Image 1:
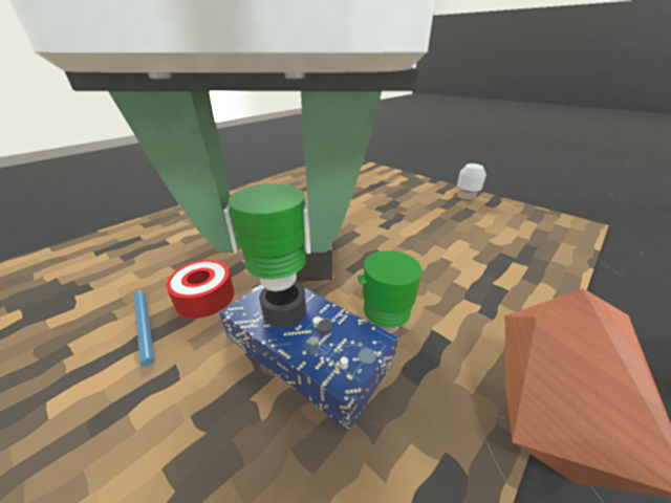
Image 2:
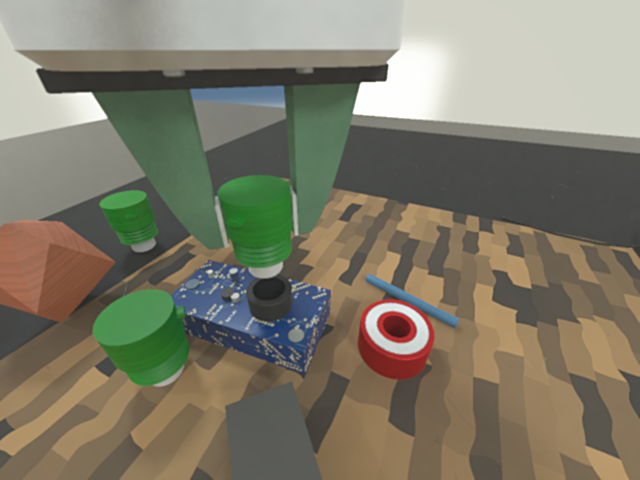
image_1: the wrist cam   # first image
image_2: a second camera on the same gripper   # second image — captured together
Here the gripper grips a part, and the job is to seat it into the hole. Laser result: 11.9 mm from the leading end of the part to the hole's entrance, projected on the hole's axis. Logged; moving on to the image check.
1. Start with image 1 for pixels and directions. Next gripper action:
Shift the part 0.9 mm right and 2.8 mm away from the camera. Then guide it straight in.
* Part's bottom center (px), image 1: (278, 279)
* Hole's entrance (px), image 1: (282, 293)
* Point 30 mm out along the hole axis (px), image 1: (275, 244)
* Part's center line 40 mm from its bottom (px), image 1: (268, 202)
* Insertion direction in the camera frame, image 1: [0.00, 0.83, 0.56]
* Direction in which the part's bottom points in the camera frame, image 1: [0.00, 0.83, 0.56]
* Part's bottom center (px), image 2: (266, 267)
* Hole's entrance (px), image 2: (269, 288)
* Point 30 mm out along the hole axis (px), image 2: (262, 241)
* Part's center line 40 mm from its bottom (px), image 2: (255, 194)
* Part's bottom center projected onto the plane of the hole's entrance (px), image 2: (268, 284)
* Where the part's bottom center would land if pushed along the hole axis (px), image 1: (281, 297)
